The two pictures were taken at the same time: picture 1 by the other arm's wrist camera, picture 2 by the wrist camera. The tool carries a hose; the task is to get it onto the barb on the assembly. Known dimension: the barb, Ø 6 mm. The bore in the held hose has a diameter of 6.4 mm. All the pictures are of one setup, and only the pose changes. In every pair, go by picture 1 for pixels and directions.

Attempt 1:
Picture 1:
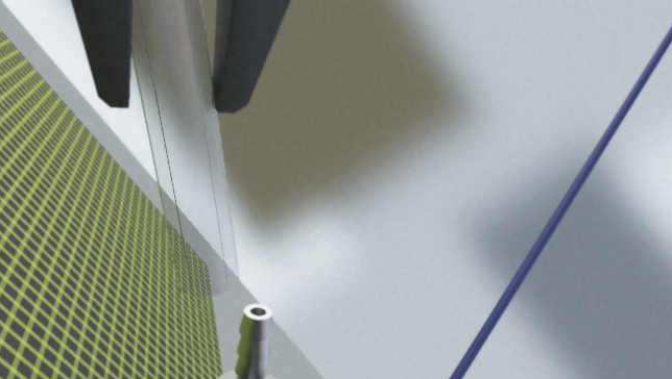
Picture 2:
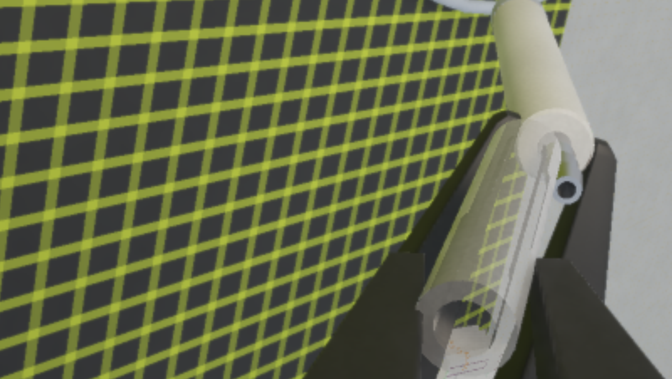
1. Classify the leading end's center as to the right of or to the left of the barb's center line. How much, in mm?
Left, 9.0 mm
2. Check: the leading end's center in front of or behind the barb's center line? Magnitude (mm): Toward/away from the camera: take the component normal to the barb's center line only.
Behind, 4.6 mm

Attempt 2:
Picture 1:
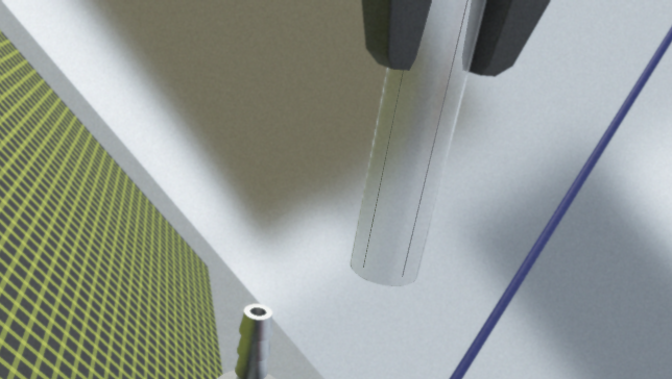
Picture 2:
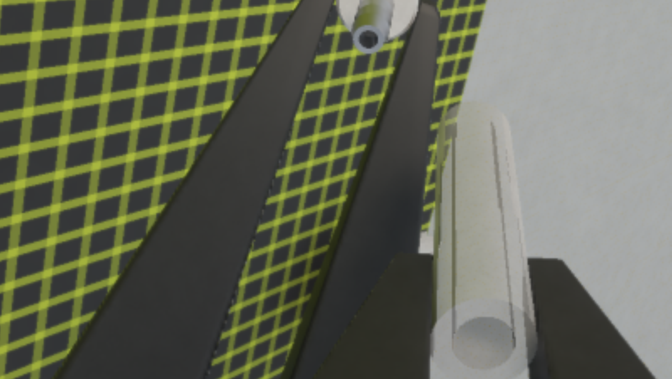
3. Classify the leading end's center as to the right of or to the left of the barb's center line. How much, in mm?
Right, 19.1 mm
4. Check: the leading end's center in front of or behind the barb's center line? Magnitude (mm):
In front, 0.6 mm
